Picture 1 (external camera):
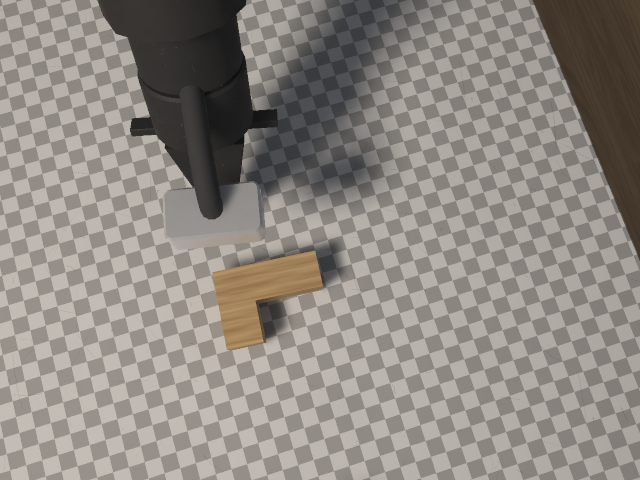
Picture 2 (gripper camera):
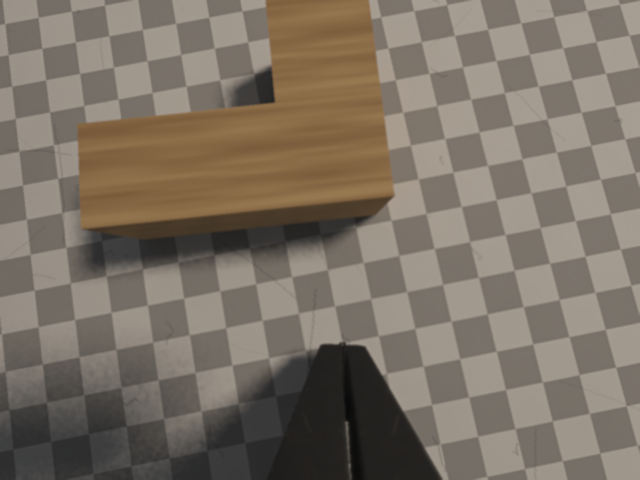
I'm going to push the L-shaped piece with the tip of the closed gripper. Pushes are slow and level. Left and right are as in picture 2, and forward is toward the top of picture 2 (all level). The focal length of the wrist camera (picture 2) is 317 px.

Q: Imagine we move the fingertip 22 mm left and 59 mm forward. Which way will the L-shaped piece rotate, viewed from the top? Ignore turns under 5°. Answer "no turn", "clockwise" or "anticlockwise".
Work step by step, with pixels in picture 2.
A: The push goes from (341, 353) to (269, 156).
In picture 2, it goes mostly up.
The center of mass is at (268, 146).
The push's line passes through the center of mass.
Pushing up, through the center of mass, slides it with almost no turn.
Answer: no turn
